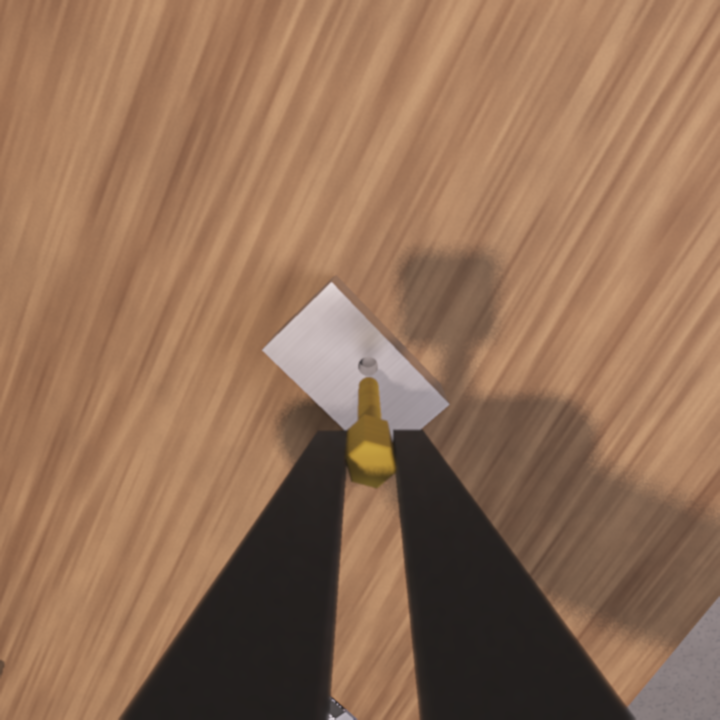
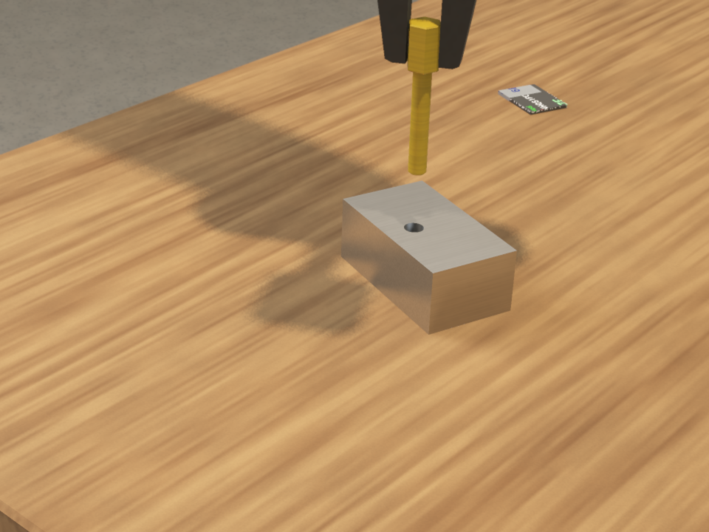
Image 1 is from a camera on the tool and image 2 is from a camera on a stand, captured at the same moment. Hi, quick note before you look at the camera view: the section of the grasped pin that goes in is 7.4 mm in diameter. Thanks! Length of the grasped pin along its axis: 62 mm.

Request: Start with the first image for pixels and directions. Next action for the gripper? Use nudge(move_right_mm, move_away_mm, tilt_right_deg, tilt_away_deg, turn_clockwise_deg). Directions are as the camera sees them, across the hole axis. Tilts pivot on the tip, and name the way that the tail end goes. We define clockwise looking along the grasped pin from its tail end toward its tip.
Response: nudge(-0.1, 0.0, 0, 0, 0)
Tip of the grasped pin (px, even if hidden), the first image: (368, 385)
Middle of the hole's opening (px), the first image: (368, 366)
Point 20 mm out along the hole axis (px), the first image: (368, 381)
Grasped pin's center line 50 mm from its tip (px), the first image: (370, 445)
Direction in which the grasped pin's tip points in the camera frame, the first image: [0.01, -0.27, 0.96]
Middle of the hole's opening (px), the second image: (413, 227)
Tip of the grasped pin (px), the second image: (417, 172)
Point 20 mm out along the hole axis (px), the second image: (416, 183)
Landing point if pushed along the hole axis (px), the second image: (413, 227)
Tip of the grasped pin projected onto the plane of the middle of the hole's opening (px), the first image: (368, 366)
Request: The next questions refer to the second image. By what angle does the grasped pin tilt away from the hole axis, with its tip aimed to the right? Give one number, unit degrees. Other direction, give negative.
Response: 0.3
